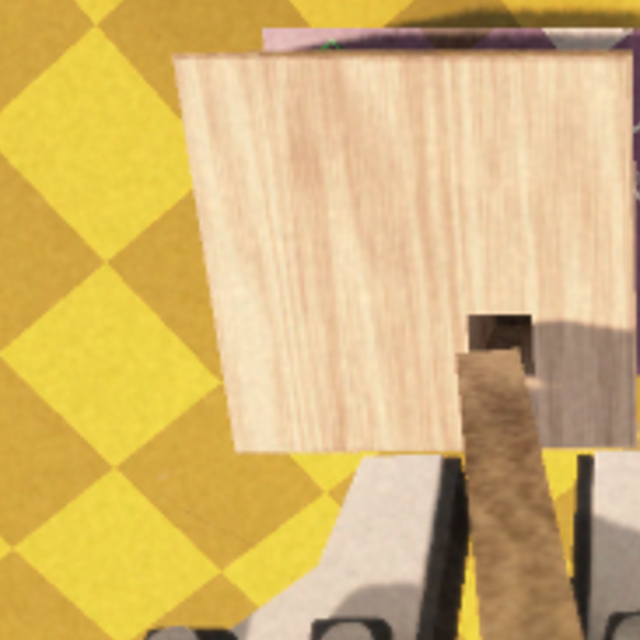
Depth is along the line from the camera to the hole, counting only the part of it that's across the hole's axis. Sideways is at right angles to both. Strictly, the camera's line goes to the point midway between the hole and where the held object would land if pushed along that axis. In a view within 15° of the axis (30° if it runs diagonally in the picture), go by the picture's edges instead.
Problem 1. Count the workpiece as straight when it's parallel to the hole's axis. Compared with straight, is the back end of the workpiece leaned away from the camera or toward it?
Away from the camera
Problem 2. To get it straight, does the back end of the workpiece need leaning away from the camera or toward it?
Toward the camera
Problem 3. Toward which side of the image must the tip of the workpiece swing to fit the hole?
Right
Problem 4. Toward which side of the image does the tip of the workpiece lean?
Left
